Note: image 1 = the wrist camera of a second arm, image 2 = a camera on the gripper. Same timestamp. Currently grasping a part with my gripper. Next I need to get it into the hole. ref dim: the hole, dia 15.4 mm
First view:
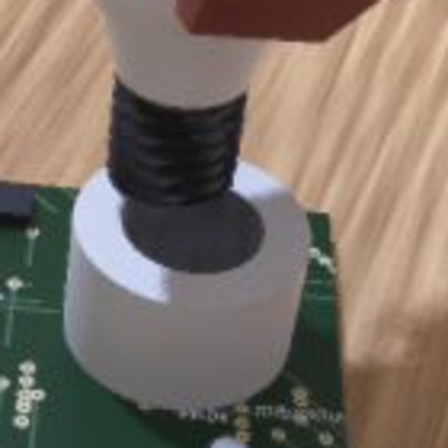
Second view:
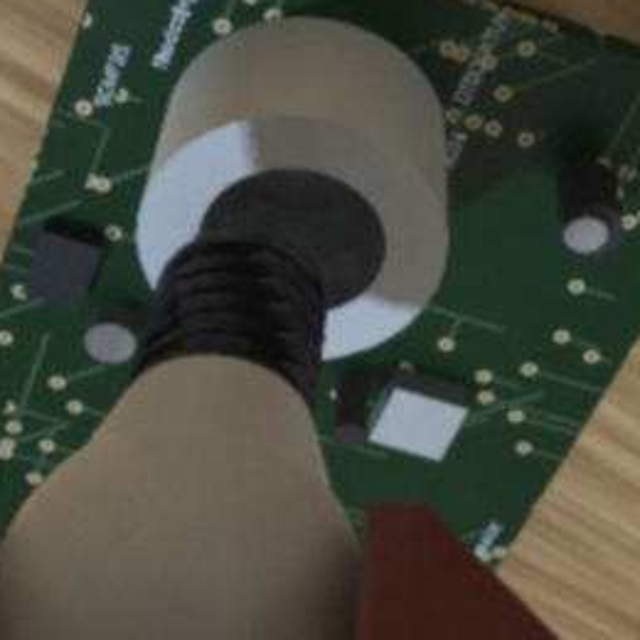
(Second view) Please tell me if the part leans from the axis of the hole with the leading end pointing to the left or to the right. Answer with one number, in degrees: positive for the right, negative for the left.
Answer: 1
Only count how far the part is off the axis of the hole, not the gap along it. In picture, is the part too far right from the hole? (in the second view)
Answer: No
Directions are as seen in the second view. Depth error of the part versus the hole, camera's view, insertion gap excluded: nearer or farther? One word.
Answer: farther
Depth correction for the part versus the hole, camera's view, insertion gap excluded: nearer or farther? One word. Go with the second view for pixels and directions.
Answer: nearer
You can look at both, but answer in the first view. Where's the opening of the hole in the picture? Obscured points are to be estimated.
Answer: (193, 224)
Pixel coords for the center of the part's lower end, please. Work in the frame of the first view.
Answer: (170, 176)
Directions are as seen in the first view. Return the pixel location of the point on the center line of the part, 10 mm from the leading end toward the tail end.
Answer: (179, 99)
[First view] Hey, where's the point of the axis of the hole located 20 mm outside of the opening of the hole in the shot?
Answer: (217, 70)
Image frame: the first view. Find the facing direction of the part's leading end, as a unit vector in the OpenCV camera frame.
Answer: [-0.11, 0.77, 0.63]
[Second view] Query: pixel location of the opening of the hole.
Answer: (292, 244)
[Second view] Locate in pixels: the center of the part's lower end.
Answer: (243, 292)
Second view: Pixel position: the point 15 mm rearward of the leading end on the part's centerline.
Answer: (214, 439)
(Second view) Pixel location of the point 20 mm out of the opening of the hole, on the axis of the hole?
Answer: (268, 432)
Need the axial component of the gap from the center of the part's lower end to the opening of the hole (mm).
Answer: 4 mm
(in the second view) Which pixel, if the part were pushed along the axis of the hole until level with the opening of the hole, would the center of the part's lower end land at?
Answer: (248, 260)
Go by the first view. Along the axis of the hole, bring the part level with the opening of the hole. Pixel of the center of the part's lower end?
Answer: (166, 204)
